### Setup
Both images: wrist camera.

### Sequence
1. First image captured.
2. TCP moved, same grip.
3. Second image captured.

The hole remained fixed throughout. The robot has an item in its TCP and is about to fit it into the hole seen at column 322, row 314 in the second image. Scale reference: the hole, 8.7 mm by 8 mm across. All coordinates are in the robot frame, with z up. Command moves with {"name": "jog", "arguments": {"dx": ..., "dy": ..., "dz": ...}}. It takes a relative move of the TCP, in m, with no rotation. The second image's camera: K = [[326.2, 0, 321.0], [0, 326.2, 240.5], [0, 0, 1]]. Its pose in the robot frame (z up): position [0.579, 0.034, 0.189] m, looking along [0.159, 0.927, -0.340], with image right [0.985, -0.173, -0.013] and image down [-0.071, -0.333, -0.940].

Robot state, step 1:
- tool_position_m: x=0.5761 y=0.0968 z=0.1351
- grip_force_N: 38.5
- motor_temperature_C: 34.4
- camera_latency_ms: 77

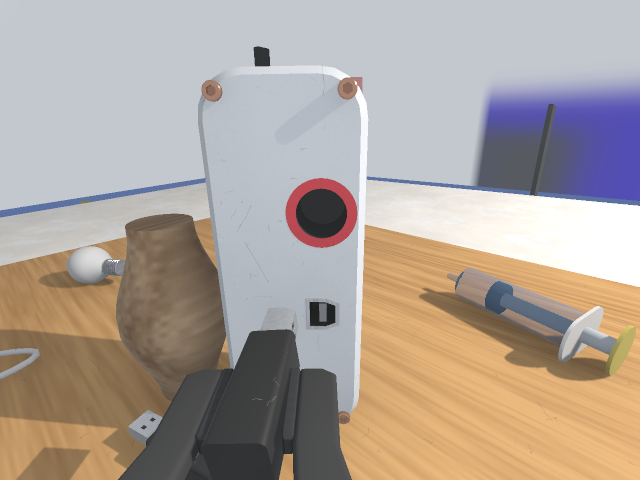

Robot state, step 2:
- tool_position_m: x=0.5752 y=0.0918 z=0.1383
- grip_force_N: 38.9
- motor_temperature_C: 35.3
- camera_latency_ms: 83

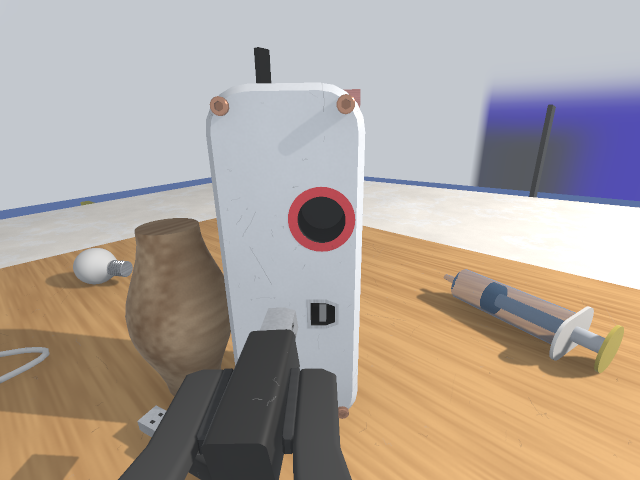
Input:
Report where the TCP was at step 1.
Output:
x=0.5761 y=0.0968 z=0.1351
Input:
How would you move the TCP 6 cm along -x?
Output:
{"name": "jog", "arguments": {"dx": -0.0600, "dy": 0.0000, "dz": 0.0000}}
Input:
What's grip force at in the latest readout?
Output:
38.9 N
